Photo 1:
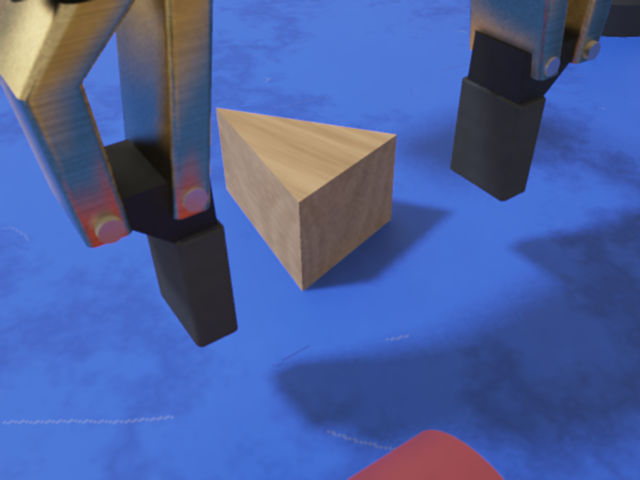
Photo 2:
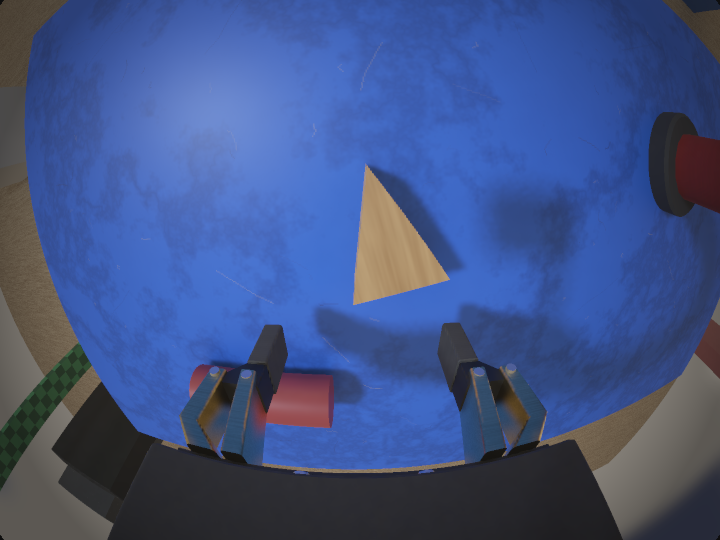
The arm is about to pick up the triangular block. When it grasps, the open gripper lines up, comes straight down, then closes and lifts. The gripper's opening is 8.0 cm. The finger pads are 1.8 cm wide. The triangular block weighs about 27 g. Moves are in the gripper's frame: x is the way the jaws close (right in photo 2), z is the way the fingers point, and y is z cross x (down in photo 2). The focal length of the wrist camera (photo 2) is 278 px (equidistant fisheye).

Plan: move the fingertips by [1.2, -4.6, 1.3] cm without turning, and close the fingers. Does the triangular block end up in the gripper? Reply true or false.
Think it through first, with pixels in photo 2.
Open fingertips: [302, 248] and [465, 247]
Their height above the table: 2.0 cm
Way in: clear.
The fingers overlap it by 1.3 cm from their tips.
Width at the pads: 3.8 cm
Once gripped, the pads press on it about 20° from head-on.
Weight: about 27 g
Center of mass: [388, 242], 0.3 cm horizontally from the middle of where it's gripped
The pads can hold that.
Answer: true
